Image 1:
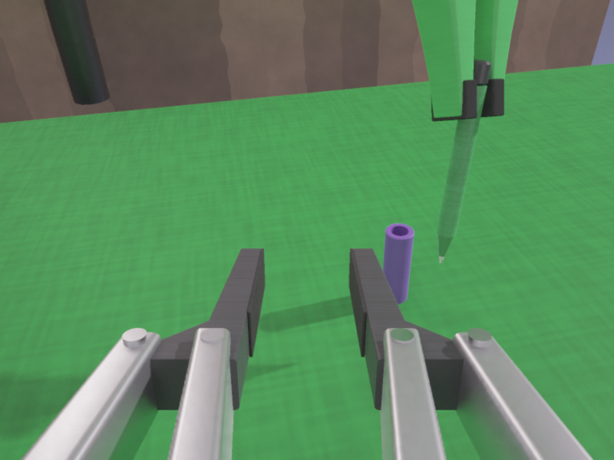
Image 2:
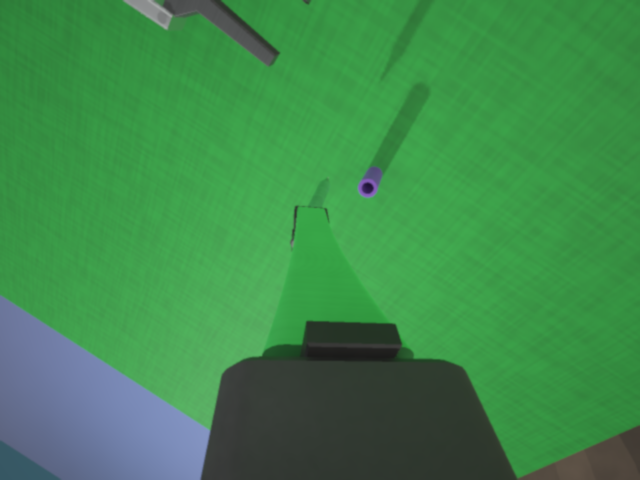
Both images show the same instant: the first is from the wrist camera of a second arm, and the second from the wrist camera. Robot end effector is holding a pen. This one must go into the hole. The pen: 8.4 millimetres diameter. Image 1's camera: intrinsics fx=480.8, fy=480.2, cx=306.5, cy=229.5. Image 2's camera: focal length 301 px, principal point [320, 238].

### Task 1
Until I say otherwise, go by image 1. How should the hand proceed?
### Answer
Swing the pen's rear end 3° left and 10° to the near side, pivoting on its leading end. Shift the pen 20.5 mm left and 22.1 mm to the far side. Then guide it straight in.
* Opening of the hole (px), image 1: [399, 230]
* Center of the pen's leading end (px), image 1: [440, 262]
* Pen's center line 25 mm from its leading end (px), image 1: [450, 212]
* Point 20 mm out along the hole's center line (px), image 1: [402, 196]
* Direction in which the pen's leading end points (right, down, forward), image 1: [-0.05, 0.90, 0.43]
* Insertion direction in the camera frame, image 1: [0.04, 0.82, 0.57]
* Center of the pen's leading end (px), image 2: [328, 177]
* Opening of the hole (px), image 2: [367, 188]
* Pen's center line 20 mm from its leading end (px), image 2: [323, 188]
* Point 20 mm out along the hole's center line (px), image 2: [363, 196]
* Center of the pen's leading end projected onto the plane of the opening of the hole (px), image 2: [328, 177]
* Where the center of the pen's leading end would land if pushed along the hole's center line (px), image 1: [440, 263]
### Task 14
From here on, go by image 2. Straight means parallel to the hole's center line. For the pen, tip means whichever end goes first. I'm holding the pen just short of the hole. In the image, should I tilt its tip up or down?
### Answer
Down
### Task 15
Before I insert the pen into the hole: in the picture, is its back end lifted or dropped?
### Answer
Dropped
